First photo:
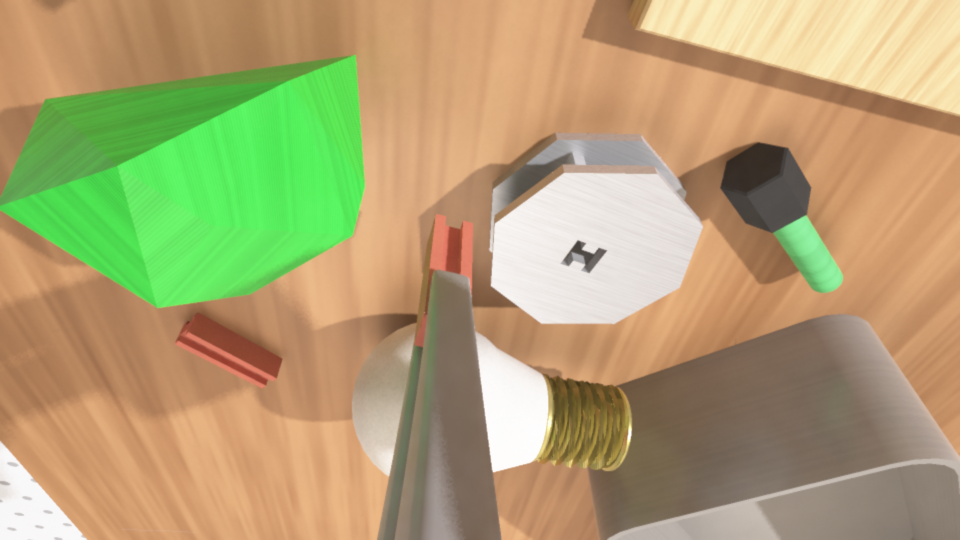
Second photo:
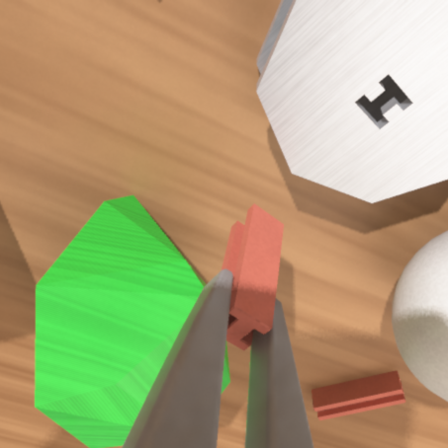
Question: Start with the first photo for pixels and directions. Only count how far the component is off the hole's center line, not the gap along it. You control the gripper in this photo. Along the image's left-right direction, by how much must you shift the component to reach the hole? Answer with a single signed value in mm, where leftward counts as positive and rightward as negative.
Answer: -28.7 mm

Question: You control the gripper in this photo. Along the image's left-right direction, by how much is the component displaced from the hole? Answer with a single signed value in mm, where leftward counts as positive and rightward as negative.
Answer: +28.7 mm

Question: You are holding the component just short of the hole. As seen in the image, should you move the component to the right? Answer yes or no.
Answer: Yes

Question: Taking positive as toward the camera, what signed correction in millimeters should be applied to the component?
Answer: -18.0 mm

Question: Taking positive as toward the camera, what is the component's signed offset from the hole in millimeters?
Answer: +18.0 mm

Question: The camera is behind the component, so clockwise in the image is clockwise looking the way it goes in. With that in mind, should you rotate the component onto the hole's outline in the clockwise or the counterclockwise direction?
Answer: Rotate it in the clockwise direction.

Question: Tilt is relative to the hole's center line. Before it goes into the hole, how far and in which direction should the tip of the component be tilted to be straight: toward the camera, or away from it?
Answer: 6° toward the camera

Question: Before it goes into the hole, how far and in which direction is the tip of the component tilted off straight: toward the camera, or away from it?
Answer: 6° away from the camera

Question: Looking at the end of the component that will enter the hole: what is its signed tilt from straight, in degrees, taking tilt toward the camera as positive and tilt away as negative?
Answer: -6°
